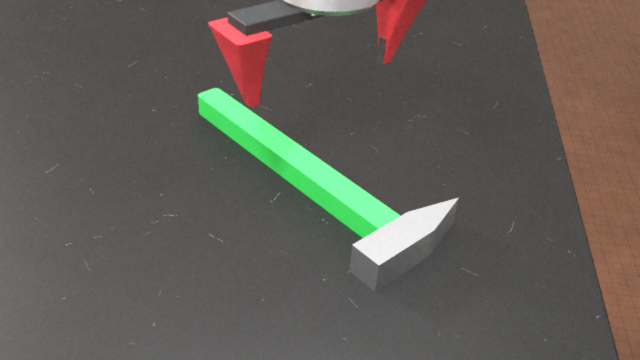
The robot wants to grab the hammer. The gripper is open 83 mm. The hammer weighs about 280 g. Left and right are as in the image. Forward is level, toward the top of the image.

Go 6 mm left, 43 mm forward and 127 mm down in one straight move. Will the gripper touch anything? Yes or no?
Yes
